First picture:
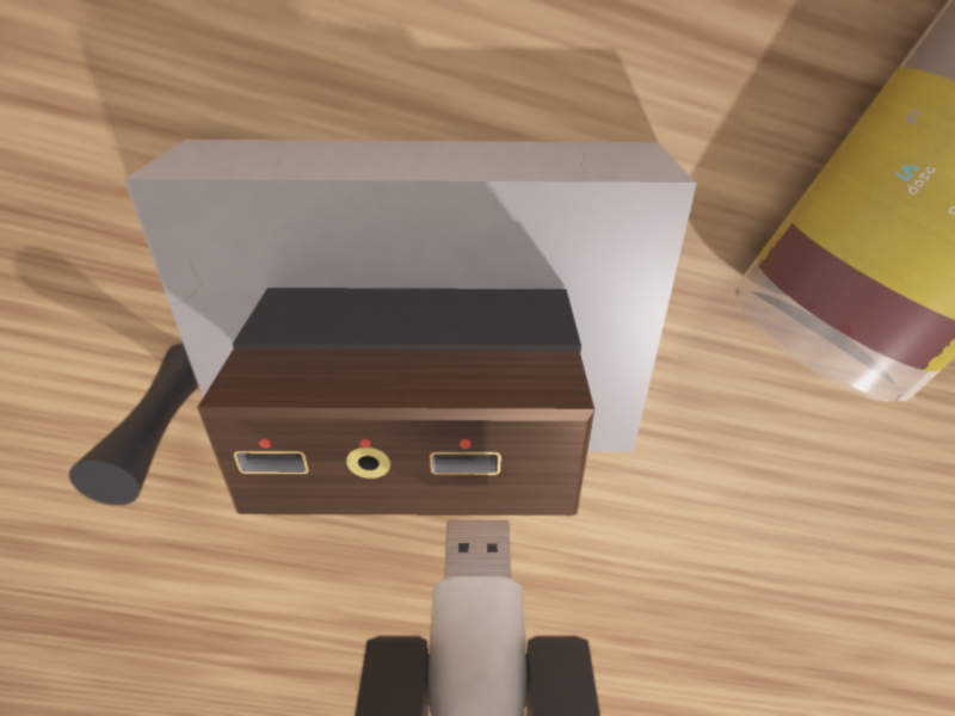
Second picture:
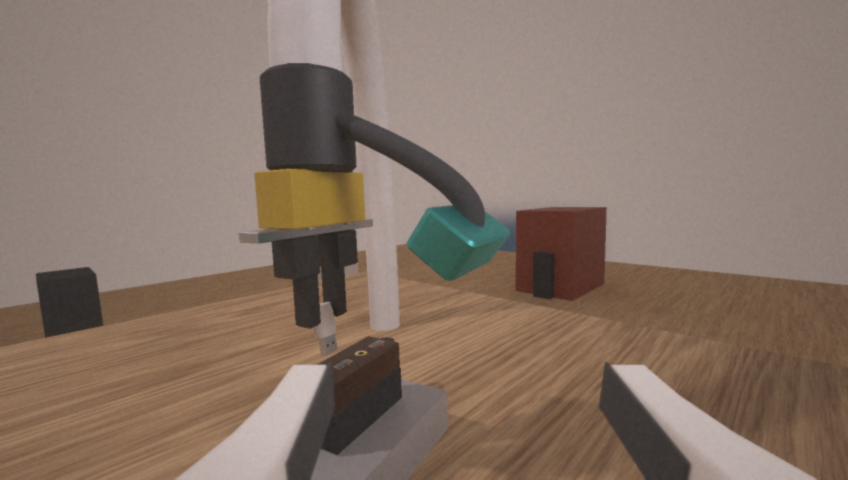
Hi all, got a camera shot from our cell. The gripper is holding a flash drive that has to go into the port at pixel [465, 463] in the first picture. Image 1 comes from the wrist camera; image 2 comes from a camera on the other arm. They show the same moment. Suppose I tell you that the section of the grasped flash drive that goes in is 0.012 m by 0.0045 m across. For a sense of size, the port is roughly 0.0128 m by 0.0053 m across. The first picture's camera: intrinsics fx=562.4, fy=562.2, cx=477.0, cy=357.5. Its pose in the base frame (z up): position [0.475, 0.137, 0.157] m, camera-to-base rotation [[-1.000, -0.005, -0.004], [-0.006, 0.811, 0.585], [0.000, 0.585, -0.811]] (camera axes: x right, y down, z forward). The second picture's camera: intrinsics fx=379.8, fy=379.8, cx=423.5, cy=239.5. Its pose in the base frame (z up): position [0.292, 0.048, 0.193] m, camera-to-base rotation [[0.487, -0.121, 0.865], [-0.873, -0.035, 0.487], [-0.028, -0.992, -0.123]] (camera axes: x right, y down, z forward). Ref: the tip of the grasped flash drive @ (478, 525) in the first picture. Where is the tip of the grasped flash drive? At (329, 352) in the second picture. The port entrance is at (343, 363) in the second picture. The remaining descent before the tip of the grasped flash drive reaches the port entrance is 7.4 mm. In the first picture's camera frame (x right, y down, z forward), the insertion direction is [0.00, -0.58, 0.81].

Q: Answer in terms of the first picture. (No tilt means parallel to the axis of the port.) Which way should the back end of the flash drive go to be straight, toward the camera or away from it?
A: Toward the camera, by 10°.
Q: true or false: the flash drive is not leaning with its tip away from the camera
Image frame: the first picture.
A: true
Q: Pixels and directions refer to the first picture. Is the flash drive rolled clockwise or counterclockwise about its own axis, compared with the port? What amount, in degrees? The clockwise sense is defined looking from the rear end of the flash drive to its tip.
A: 0 deg
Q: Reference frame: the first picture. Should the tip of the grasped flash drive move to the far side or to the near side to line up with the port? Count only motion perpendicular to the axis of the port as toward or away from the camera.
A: Near side
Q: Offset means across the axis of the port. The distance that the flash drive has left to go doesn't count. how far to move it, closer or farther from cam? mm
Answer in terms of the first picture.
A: closer, 9 mm
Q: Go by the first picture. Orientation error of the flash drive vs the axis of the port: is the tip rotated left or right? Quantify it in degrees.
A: 0 deg
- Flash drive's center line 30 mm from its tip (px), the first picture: (477, 701)
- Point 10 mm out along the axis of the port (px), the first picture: (464, 504)
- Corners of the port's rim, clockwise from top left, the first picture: (432, 453), (498, 454), (497, 473), (433, 472)
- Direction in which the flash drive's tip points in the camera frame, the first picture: [0.00, -0.72, 0.70]
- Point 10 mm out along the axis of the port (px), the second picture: (342, 349)
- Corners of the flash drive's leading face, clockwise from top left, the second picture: (320, 355), (333, 349), (338, 349), (325, 355)
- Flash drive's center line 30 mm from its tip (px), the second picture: (321, 309)
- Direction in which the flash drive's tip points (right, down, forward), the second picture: [0.18, 0.98, 0.03]
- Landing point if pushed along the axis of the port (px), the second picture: (330, 362)
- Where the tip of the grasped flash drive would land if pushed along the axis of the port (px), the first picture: (478, 495)
